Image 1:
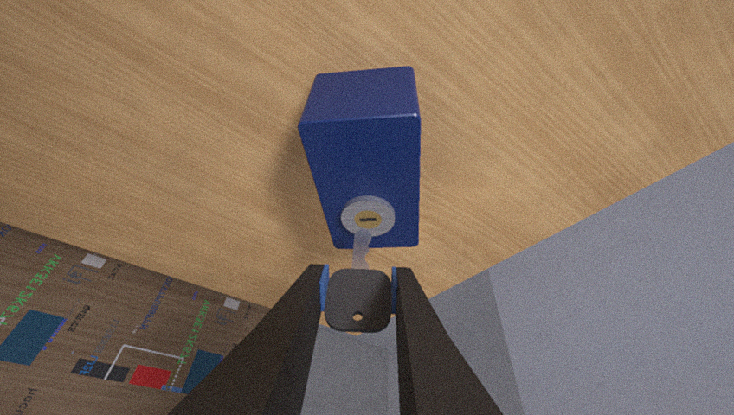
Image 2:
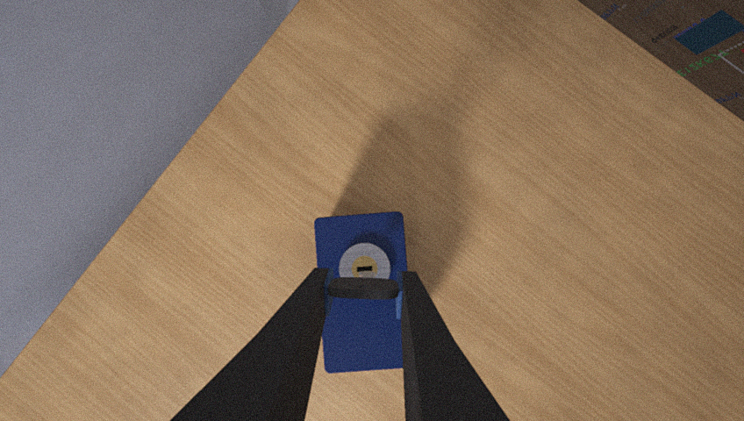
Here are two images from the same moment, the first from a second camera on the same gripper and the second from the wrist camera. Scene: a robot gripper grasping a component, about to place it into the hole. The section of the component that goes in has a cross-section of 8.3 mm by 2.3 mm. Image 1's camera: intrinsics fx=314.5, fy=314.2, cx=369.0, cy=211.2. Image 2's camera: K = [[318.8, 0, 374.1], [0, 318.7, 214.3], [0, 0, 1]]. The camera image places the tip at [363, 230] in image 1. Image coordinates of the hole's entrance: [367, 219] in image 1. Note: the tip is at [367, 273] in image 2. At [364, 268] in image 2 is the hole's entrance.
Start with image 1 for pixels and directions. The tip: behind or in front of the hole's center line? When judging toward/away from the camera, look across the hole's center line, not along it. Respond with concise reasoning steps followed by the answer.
Tip at [363, 230], hole at [367, 219]
Gap along the axis ≈ 8.5 mm
Pushed straight in, it lands at [364, 218]
Its miss has a component of 1.4 px toward the viewer
Scale that way ≈ 1.28 px/mm
Offset = 1.4 / 1.28 = 1.1 mm
Answer: In front
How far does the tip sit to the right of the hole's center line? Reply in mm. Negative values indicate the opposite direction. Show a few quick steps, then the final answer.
Tip at [363, 230], hole at [367, 219]
Gap along the axis ≈ 8.5 mm
Pushed straight in, it lands at [364, 218]
Its miss has a component of 3.7 px to the left
Scale that way ≈ 1.94 px/mm
Offset = 3.7 / 1.94 = 1.9 mm
Answer: -1.9
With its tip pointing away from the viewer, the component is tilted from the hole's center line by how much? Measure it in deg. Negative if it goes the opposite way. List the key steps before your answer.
If it were straight, the component would be seen about 51° from end-on
It's seen about 51° from end-on
Its back end leans 51 - 51 = 0°
Answer: 0
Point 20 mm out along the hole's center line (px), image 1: [366, 251]
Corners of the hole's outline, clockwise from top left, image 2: [356, 266], [372, 265], [372, 270], [356, 271]
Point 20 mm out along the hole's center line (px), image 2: [362, 274]
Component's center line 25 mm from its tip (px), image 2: [365, 281]
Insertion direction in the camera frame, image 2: [0.02, 0.03, 1.00]
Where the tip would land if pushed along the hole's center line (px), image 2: [367, 271]
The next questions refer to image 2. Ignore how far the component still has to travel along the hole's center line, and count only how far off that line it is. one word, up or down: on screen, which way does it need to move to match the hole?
up
